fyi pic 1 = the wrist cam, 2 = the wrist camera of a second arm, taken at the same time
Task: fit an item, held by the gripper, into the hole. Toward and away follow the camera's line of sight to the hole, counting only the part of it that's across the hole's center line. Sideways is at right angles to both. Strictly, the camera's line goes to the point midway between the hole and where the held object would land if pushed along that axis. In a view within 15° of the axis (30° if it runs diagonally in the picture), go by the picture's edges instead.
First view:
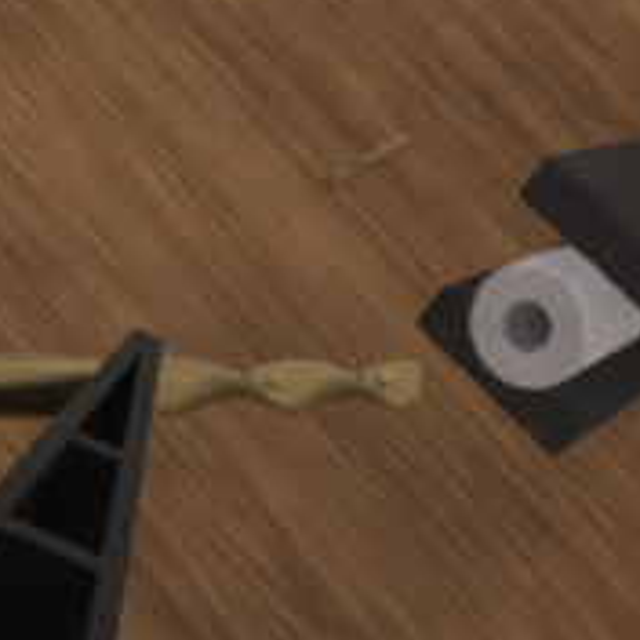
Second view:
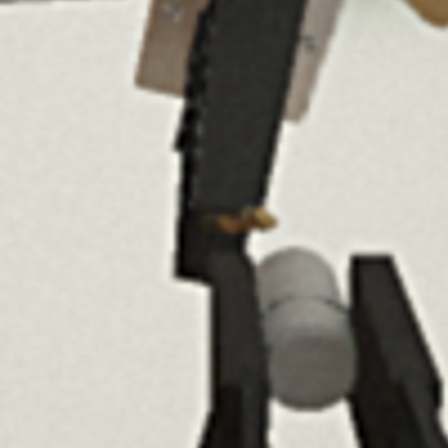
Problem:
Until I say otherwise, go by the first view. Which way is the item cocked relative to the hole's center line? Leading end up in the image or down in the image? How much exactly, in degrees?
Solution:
19° down
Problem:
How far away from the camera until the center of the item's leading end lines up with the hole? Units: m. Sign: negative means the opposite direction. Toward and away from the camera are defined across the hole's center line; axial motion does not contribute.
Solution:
-0.0018
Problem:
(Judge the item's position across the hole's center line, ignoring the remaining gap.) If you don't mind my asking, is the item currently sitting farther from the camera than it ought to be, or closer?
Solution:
farther
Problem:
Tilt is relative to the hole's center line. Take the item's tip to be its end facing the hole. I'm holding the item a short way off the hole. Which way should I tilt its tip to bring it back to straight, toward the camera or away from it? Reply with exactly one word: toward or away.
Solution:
away
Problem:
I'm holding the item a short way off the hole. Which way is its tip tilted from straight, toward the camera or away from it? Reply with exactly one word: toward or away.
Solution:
toward
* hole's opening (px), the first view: (527, 326)
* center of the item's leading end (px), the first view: (411, 387)
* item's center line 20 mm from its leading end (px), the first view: (220, 387)
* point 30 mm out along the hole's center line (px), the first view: (398, 385)
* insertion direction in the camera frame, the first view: [0.32, -0.06, 0.95]
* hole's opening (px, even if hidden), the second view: (292, 286)
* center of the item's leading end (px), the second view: (267, 218)
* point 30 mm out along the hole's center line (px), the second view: (276, 205)
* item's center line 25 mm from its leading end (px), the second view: (237, 220)
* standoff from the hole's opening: 0.0247 m
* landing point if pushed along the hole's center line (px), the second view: (279, 286)
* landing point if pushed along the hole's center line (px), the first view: (515, 339)
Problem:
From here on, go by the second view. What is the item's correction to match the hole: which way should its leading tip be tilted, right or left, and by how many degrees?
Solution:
Left, 13 degrees
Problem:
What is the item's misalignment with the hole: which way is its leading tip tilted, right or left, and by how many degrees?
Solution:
Right, 13 degrees
